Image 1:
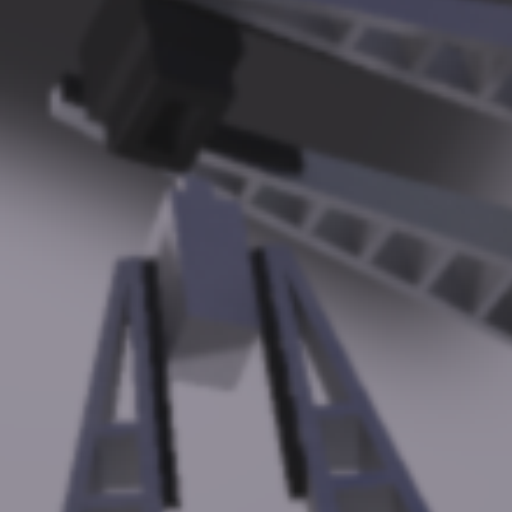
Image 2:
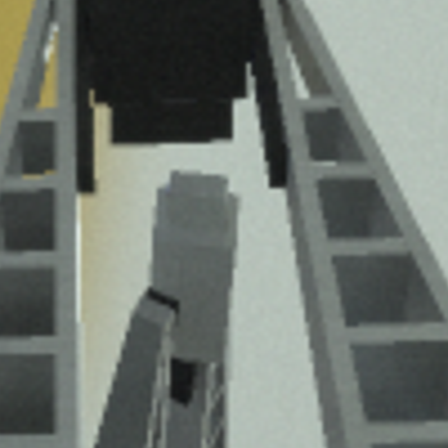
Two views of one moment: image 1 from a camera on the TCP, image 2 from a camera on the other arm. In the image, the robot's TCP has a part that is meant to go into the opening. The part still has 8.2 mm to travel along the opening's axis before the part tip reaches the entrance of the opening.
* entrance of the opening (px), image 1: (171, 127)
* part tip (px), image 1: (187, 198)
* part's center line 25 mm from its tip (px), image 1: (210, 351)
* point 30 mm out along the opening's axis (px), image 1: (202, 315)
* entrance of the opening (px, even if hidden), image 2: (169, 114)
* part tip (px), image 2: (198, 184)
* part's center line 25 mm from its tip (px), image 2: (188, 331)
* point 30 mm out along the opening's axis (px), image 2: (174, 305)
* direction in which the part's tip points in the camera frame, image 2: [-0.02, -0.82, -0.58]
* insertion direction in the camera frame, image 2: [-0.07, -0.84, -0.53]
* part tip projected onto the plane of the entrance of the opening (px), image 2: (197, 128)
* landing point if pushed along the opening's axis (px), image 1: (179, 151)

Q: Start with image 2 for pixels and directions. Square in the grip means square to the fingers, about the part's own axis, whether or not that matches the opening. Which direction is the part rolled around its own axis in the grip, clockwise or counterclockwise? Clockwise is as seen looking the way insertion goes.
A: clockwise

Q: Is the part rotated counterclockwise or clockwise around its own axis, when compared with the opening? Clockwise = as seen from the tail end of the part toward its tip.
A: counterclockwise

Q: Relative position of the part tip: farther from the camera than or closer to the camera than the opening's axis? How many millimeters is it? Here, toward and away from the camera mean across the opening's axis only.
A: closer, 2.3 mm

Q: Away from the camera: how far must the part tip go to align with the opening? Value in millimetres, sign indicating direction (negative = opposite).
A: 2.3

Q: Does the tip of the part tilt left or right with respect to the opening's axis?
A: right
